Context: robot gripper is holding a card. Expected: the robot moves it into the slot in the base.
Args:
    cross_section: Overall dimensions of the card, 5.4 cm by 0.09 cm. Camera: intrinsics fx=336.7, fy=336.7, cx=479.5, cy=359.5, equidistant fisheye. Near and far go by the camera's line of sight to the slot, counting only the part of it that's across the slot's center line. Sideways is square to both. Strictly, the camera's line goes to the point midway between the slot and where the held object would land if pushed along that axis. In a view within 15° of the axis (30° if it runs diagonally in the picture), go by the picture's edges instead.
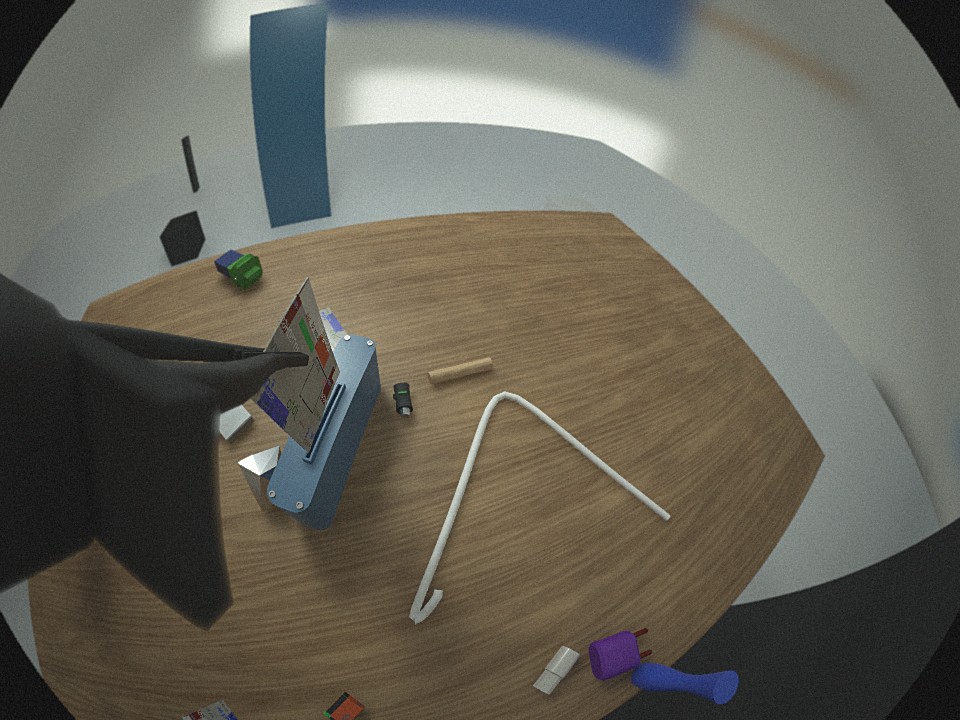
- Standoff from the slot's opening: 14.0 mm
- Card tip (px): x=323, y=410

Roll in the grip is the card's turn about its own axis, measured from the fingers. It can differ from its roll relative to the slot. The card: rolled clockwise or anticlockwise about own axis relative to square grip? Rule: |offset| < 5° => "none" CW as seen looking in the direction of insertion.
none

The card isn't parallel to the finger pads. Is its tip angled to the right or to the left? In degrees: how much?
4° left
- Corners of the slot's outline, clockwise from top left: x=338, y=384, x=341, y=385, x=308, y=458, x=305, y=456
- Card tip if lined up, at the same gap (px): x=318, y=407

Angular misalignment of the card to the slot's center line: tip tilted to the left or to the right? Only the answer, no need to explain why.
Right
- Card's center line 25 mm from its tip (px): x=313, y=393

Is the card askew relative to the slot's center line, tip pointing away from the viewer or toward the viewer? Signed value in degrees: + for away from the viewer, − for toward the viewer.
9

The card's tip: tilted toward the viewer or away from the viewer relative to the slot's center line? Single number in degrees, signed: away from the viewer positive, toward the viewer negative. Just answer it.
9

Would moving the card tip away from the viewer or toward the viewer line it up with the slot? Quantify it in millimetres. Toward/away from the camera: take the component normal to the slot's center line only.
3.5 mm away

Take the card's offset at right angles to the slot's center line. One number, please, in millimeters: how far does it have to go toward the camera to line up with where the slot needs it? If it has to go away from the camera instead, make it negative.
-3.5 mm
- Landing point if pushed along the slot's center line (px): x=328, y=422
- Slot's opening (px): x=323, y=419
